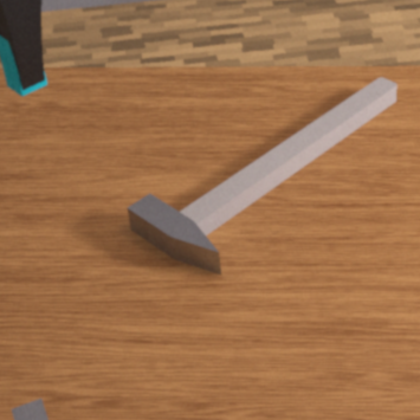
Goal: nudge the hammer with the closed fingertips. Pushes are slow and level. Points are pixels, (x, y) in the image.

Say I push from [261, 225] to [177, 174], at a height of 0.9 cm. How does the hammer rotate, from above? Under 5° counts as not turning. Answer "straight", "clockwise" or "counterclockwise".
counterclockwise

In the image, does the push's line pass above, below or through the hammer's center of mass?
Above it
